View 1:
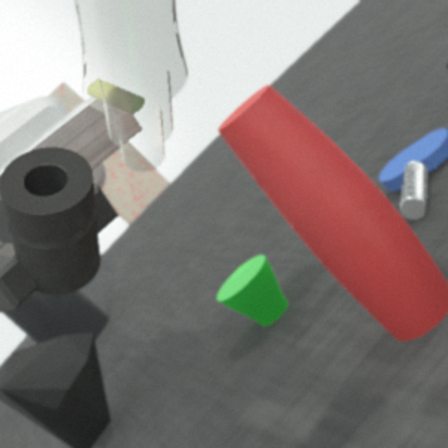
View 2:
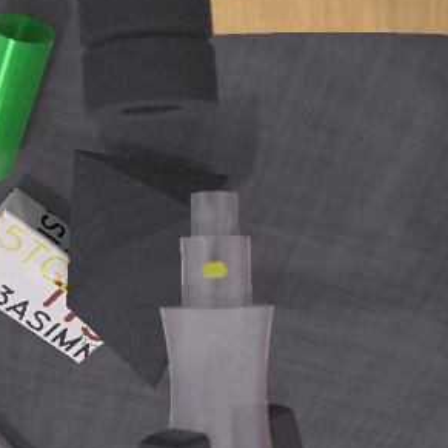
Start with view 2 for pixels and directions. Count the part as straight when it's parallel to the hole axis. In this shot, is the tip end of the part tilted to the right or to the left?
It's tilted to the right.

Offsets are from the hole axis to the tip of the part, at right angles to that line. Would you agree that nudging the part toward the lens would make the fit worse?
No

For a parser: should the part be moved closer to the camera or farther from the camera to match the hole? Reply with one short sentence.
It should be moved closer to the camera.

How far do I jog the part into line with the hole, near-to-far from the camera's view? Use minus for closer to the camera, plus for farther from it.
-15.4 mm

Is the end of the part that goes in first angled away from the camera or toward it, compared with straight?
away

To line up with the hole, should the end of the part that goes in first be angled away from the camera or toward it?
toward

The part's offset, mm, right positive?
7.0 mm

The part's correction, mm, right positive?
-7.0 mm

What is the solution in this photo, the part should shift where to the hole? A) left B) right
A
